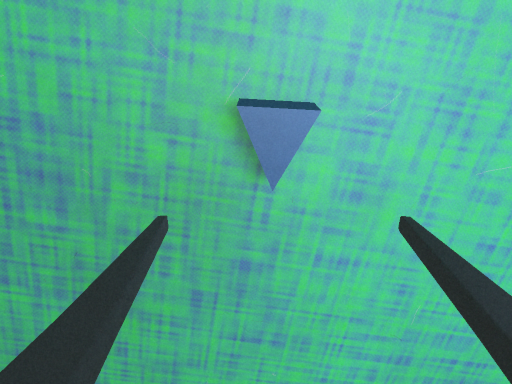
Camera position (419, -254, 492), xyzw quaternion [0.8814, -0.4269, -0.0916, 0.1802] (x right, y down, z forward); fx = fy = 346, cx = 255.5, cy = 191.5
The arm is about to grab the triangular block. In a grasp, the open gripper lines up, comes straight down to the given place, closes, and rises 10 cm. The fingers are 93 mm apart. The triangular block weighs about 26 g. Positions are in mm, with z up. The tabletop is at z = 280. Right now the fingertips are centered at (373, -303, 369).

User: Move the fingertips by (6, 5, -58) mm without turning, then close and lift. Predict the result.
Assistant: A finger catches its edge, and pushes it aside.
